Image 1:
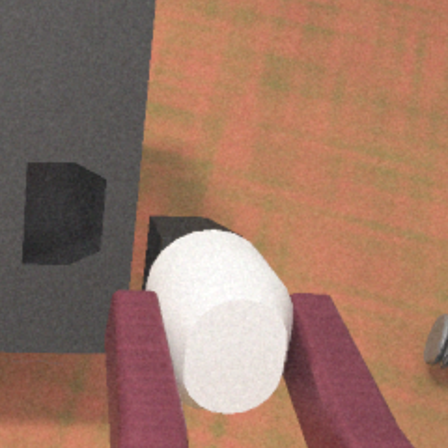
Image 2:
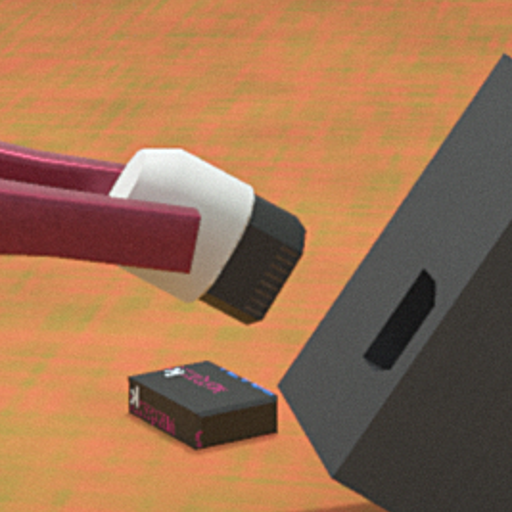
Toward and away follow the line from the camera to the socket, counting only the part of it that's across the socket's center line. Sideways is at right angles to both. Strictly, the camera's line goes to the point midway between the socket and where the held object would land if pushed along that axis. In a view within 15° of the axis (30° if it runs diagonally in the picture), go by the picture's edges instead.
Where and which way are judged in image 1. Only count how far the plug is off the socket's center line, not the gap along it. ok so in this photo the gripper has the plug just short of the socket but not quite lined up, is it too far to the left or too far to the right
too far to the right
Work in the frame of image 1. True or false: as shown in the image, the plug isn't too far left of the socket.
True
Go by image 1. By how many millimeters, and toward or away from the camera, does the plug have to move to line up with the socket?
10.5 mm toward the camera.
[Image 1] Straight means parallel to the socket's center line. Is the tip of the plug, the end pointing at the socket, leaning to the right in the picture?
Yes
